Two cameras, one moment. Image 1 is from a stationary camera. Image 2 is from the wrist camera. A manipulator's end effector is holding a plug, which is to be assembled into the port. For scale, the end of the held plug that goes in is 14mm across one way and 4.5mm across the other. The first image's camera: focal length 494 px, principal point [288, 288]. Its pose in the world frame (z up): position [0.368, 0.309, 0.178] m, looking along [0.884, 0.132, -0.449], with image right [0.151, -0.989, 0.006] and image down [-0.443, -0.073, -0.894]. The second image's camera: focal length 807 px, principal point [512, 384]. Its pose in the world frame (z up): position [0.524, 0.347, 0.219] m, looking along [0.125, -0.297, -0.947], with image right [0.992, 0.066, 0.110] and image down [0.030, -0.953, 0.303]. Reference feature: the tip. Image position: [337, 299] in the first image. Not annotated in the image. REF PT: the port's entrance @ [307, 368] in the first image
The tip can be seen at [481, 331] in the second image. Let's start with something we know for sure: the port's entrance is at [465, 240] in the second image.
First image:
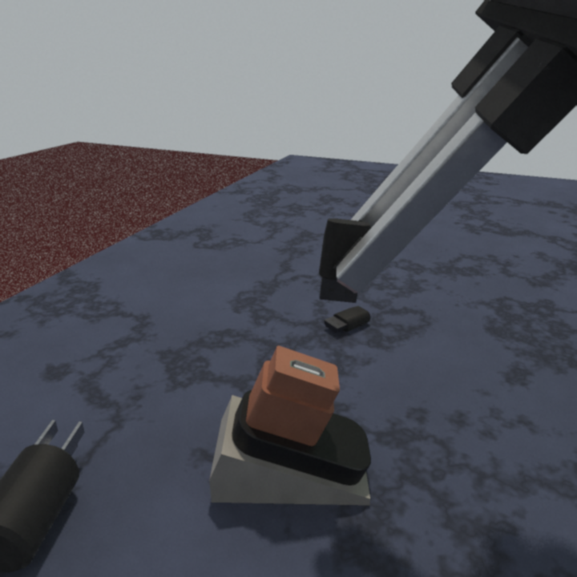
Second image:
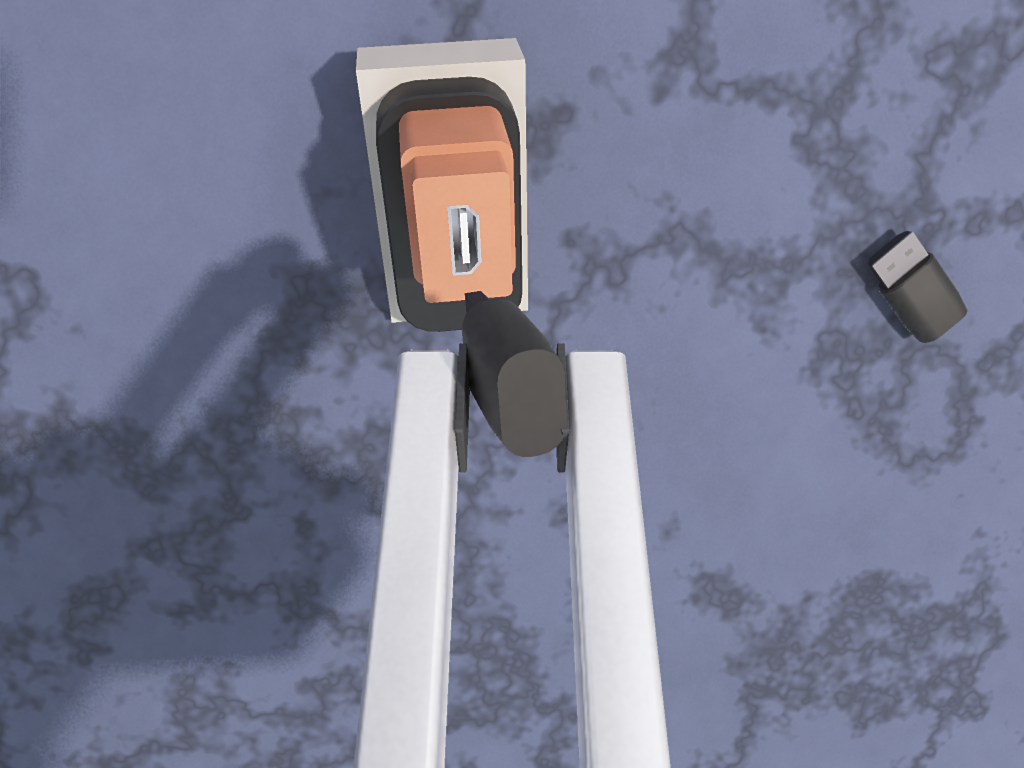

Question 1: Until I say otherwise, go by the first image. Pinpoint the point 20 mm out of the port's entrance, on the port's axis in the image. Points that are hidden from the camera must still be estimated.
[327, 329]
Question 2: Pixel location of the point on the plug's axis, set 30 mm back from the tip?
[348, 222]
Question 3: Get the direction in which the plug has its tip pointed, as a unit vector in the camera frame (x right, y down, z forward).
[-0.11, 0.94, 0.31]
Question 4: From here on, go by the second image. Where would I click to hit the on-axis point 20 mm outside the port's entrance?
[474, 295]
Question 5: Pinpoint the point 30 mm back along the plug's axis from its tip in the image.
[532, 404]
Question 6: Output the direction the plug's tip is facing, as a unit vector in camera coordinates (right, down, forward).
[-0.26, -0.38, 0.89]
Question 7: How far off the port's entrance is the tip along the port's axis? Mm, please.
33.9 mm
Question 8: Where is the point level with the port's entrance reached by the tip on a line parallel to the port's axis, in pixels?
[464, 232]
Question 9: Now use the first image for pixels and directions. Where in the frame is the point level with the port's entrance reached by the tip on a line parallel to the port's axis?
[303, 366]
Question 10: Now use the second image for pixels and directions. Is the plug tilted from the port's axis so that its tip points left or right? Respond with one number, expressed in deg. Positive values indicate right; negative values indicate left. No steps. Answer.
-10
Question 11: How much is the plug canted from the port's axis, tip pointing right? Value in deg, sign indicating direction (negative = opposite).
-10
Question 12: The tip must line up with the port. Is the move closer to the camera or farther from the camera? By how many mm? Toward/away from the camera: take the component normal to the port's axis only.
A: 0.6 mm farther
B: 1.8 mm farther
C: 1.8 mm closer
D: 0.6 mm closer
B
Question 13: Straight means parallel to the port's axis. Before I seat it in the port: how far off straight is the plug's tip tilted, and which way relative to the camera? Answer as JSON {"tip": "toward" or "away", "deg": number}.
{"tip": "away", "deg": 15}
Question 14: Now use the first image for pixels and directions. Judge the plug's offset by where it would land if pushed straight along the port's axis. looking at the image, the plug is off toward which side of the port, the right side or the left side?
the left side
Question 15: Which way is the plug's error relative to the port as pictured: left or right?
Left
